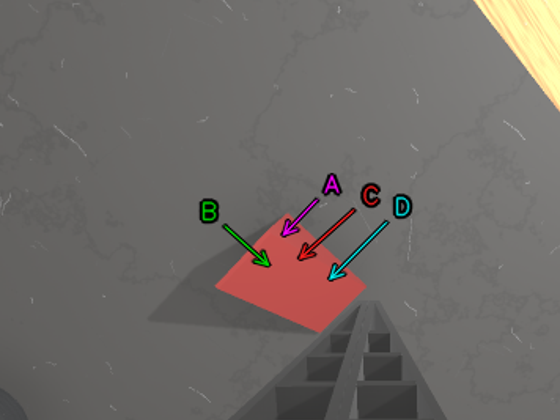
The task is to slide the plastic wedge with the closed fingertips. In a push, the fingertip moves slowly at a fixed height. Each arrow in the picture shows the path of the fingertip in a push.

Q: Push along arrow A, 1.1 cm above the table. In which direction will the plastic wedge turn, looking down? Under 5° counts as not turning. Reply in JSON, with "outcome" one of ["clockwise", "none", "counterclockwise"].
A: {"outcome": "counterclockwise"}
